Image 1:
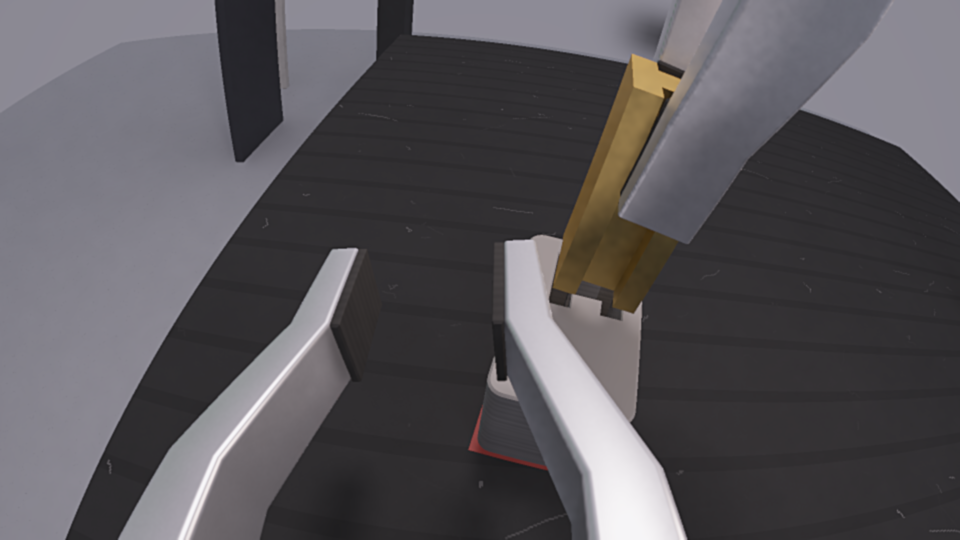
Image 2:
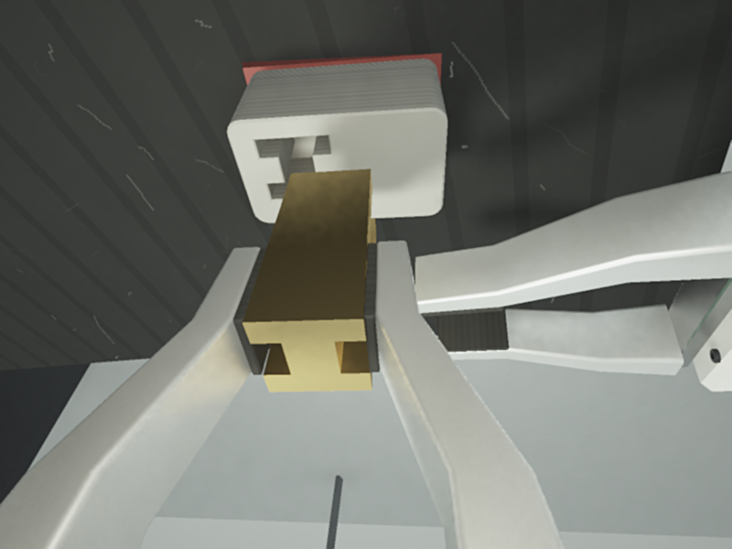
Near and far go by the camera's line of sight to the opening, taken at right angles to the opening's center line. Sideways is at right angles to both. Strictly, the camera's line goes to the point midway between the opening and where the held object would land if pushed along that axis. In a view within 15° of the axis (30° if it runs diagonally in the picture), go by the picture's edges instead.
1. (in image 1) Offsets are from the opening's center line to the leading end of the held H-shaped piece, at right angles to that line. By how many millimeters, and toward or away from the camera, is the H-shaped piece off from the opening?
15.8 mm toward the camera.
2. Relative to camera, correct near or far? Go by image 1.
Far
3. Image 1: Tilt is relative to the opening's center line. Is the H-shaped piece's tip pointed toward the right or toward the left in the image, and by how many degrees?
Toward the left, 6°
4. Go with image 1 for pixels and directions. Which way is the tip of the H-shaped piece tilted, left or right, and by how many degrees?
Left, 6 degrees
